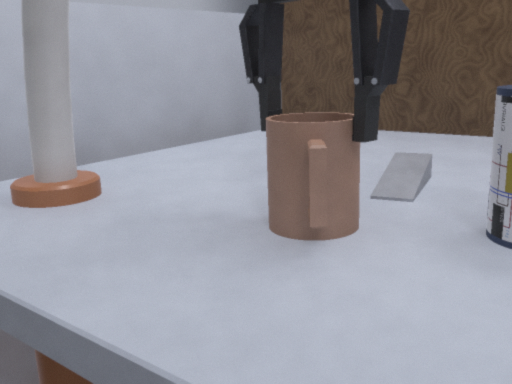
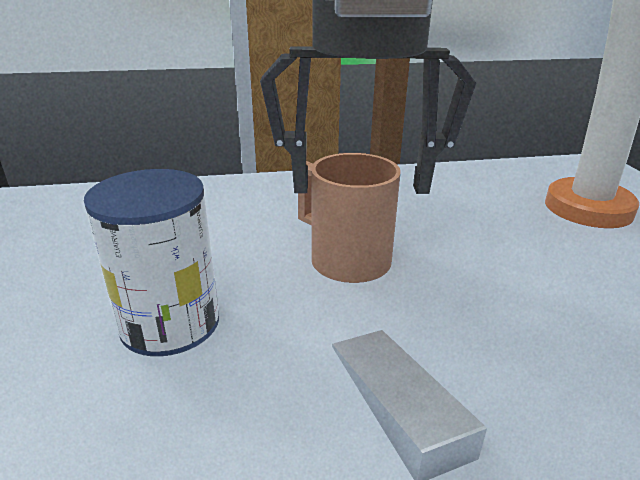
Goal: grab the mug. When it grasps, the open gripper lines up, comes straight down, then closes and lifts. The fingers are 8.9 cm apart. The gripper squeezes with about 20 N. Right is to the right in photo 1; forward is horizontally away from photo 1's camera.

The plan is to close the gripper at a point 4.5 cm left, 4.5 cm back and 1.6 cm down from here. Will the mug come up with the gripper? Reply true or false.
false
